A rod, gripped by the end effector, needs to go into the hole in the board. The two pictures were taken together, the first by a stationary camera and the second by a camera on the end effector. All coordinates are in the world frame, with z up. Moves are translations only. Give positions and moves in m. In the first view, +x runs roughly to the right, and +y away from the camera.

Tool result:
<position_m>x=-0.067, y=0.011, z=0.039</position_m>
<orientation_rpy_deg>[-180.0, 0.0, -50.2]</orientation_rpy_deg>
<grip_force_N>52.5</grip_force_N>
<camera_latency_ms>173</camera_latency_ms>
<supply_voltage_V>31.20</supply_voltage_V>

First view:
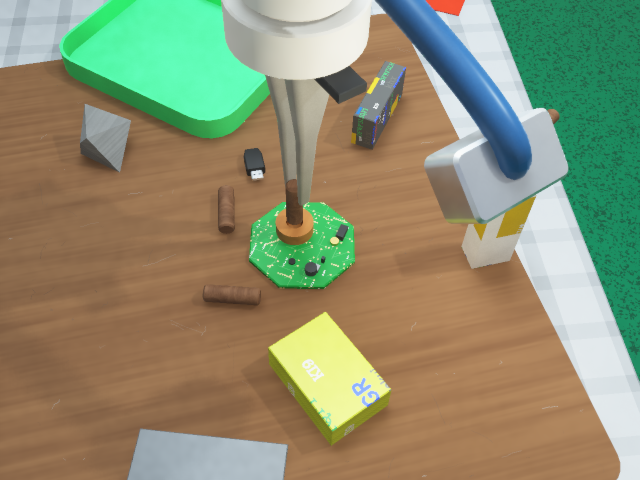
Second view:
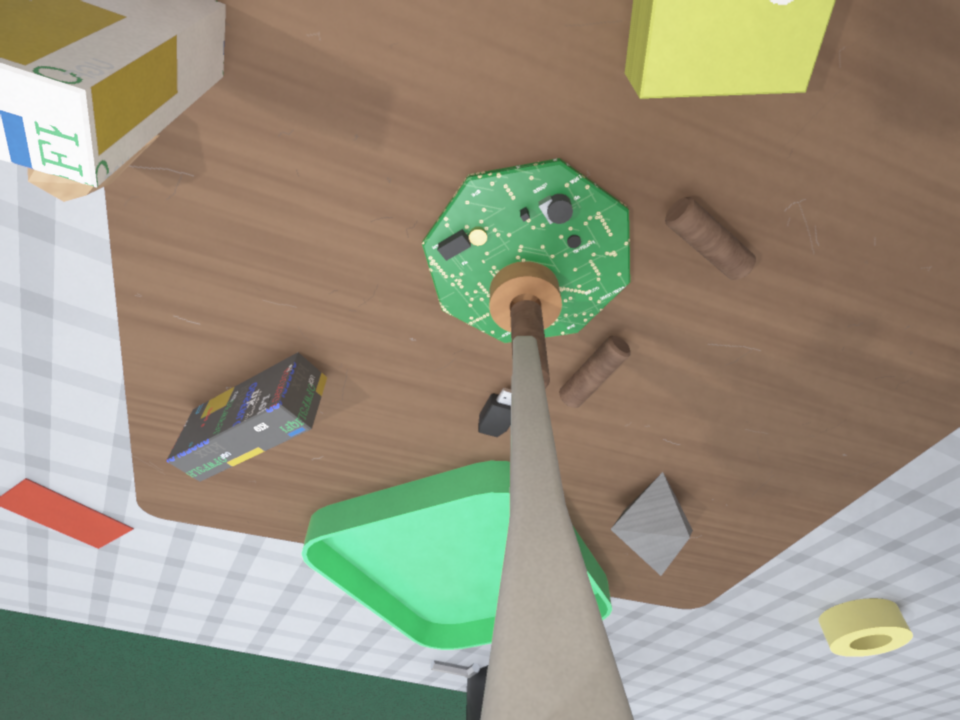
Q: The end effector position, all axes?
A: x=-0.067, y=0.011, z=0.039
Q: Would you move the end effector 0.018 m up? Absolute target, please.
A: x=-0.067, y=0.011, z=0.057
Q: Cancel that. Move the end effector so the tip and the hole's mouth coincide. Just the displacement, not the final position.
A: x=0.000, y=0.000, z=-0.002
